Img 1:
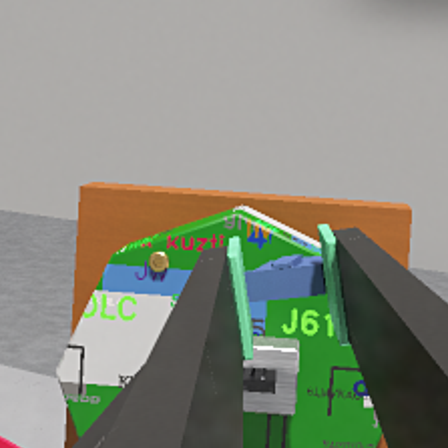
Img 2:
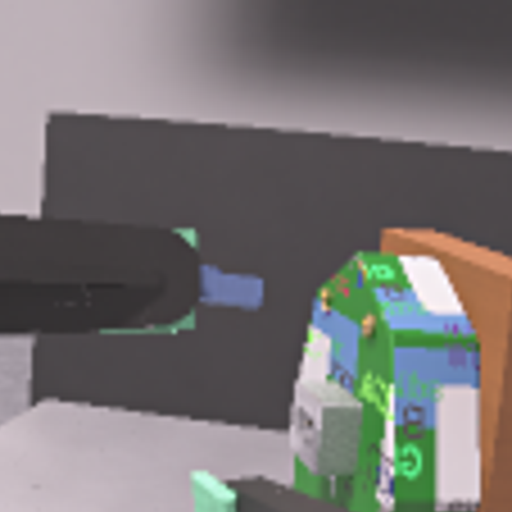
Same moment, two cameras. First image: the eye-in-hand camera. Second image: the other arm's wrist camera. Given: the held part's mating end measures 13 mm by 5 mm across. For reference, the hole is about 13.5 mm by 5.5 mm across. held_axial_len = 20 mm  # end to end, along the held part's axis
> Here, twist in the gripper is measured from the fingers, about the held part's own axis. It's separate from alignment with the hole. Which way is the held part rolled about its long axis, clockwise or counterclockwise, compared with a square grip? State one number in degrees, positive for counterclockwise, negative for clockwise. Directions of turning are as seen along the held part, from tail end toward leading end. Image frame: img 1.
-1

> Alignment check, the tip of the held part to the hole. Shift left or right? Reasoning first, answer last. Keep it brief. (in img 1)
Leading end at [303, 269], hole at [245, 379]
Gap along the axis ≈ 14.2 mm
Pushed straight in, it lands at [304, 257]
Its miss has a component of 58.8 px right
Scale that way ≈ 4.51 px/mm
Offset = 58.8 / 4.51 = 13.0 mm
Final answer: left

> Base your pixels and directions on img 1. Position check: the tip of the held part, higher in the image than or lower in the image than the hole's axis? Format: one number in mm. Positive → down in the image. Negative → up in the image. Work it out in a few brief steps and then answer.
Leading end at [303, 269], hole at [245, 379]
Gap along the axis ≈ 14.2 mm
Pushed straight in, it lands at [304, 257]
Its miss has a component of 122.1 px up in the image
Scale that way ≈ 4.47 px/mm
Offset = 122.1 / 4.47 = 27.3 mm
Final answer: -27.3

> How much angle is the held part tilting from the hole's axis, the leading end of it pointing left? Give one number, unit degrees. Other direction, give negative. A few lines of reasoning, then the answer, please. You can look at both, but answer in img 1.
Leading end at [303, 269]
10 mm back along its center line: [293, 276]
If it were straight, that would be at [302, 279]
The difference has a component of 8.1 px left
At about 5.19 px/mm, that's 8.1 / 5.19 = 1.6 mm
Its tail end leans asin(1.6 / 10) = 9° that way, so its leading end points right
Final answer: -9

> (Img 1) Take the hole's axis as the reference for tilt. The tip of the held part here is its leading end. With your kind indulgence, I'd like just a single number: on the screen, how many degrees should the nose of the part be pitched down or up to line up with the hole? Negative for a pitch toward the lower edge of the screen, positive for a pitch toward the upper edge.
+3°

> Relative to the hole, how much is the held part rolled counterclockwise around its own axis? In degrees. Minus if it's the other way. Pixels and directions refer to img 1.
12
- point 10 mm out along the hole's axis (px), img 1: [241, 393]
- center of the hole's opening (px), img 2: [304, 426]
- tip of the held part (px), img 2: [261, 294]
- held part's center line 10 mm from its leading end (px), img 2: [210, 288]
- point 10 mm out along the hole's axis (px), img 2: [257, 423]
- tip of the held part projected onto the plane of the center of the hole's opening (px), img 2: [331, 298]

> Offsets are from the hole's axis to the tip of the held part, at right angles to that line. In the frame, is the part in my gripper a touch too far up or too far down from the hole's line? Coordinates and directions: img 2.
up

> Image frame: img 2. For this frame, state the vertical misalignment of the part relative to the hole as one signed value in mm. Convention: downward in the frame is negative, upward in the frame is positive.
+25.5 mm

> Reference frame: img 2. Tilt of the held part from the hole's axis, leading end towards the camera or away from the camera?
towards

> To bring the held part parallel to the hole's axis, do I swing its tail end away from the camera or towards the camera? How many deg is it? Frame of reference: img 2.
towards, 9°
